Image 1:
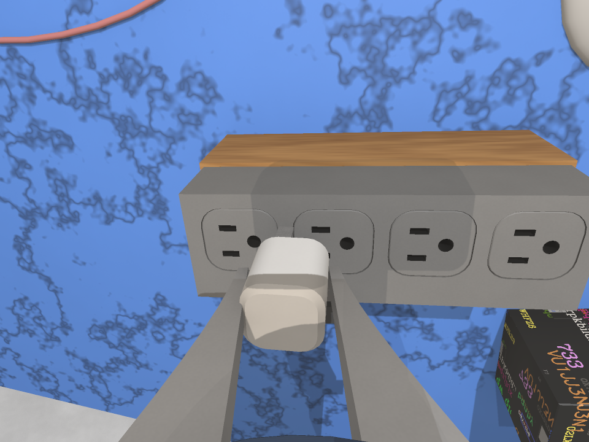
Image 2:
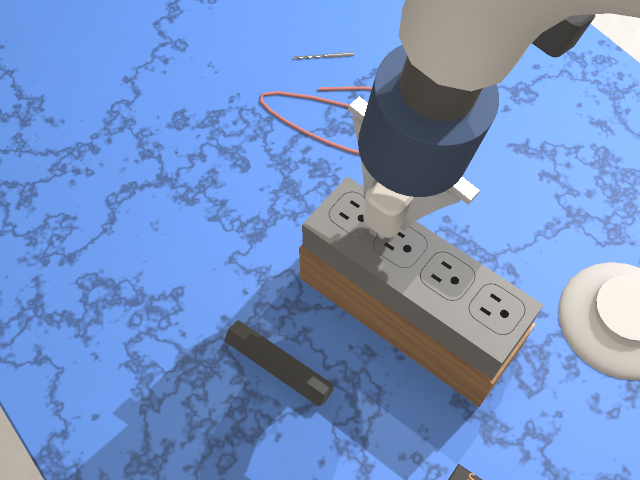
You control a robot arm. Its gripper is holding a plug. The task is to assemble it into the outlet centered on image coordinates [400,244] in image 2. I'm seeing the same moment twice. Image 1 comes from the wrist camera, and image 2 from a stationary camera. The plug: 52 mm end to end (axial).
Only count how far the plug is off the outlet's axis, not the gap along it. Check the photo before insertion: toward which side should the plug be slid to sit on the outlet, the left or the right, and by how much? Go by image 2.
The right, 12.8 mm
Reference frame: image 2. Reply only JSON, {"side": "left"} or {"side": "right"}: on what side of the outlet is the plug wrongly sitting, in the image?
{"side": "left"}
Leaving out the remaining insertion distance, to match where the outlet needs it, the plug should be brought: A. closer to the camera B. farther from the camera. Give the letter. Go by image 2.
A
